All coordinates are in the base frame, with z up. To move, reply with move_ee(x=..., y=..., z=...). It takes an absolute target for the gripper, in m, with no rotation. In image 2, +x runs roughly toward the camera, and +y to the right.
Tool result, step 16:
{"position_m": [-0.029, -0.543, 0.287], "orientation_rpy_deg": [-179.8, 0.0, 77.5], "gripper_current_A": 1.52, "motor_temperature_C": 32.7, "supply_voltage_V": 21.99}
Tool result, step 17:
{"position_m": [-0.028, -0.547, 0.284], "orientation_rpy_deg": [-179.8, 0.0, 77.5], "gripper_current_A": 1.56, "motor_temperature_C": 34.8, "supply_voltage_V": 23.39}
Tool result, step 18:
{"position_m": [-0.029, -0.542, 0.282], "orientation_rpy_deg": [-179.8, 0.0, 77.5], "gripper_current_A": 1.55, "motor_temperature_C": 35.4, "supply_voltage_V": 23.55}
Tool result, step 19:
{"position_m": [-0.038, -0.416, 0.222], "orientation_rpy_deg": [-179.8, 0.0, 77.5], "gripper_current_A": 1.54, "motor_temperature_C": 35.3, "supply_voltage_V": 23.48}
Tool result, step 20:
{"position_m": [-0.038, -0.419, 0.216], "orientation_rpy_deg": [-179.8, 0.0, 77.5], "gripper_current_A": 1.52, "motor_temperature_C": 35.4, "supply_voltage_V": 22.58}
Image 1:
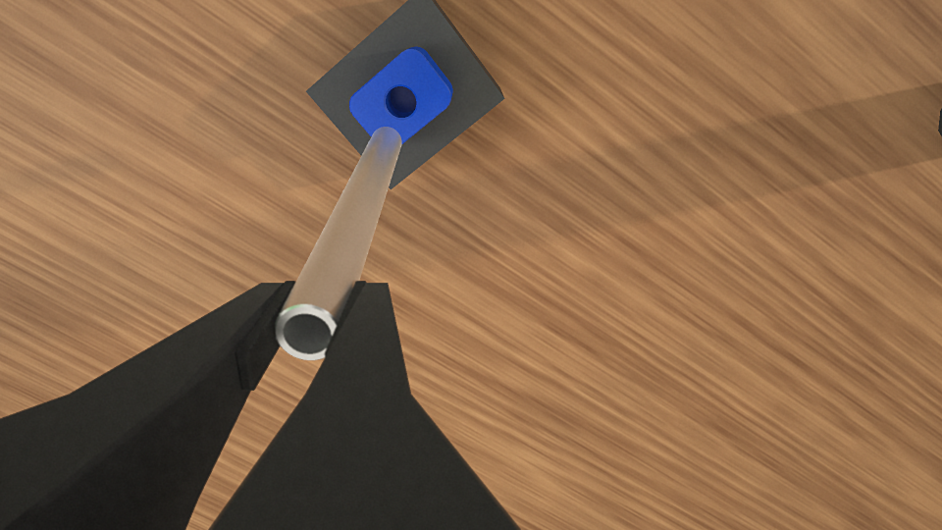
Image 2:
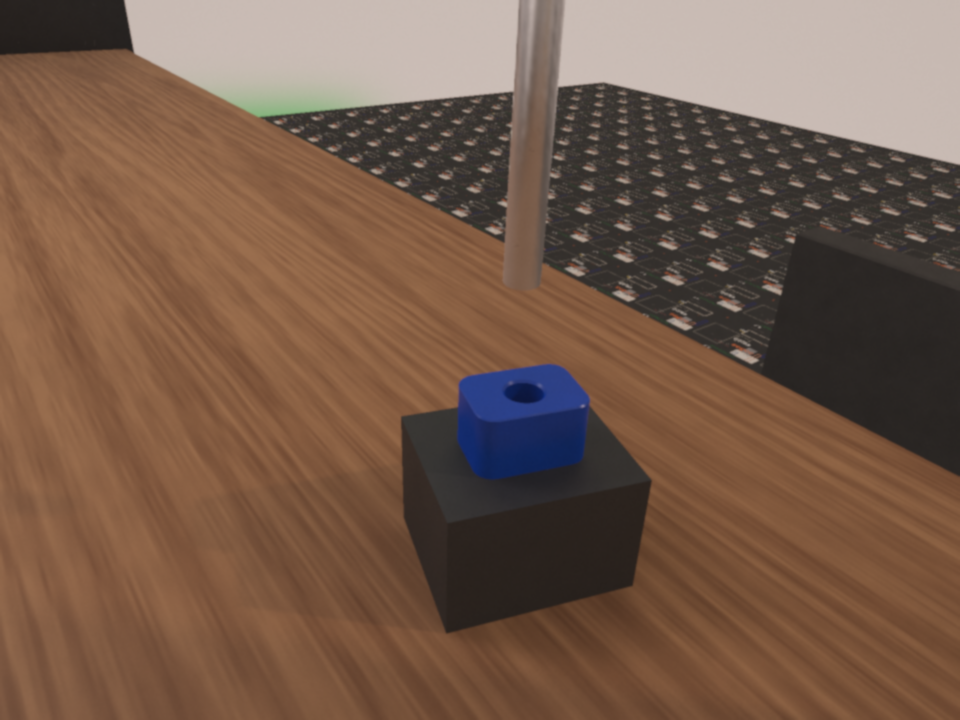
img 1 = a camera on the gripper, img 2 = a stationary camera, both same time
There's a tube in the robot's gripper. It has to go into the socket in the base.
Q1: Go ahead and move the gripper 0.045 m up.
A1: move_ee(x=-0.038, y=-0.419, z=0.261)
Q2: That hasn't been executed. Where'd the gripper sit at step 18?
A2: [-0.029, -0.542, 0.282]
